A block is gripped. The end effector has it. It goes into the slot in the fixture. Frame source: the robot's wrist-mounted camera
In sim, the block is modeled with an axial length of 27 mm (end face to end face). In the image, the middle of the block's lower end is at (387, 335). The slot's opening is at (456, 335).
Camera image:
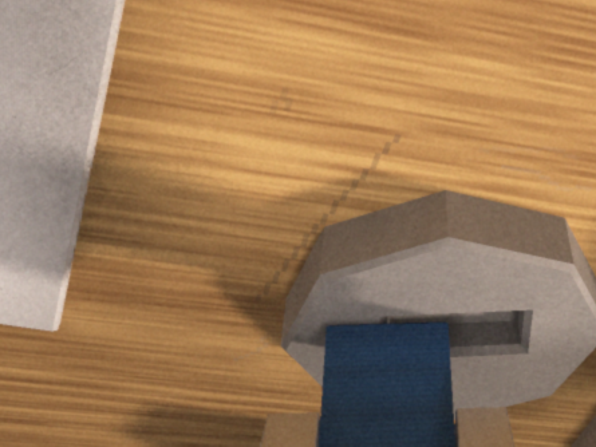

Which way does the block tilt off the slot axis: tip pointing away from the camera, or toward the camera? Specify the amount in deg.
0°
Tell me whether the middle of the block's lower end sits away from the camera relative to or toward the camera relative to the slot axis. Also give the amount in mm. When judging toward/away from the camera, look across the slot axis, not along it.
toward, 1.4 mm
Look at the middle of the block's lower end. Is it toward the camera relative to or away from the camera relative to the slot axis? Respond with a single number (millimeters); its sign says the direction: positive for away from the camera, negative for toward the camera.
-1.4
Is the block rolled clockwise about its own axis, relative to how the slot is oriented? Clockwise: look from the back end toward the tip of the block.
yes
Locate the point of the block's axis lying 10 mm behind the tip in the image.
(387, 411)
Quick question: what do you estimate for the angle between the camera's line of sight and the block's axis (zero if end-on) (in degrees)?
60°
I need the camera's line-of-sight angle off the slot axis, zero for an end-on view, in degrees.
61°
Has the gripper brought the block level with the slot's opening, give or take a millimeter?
yes
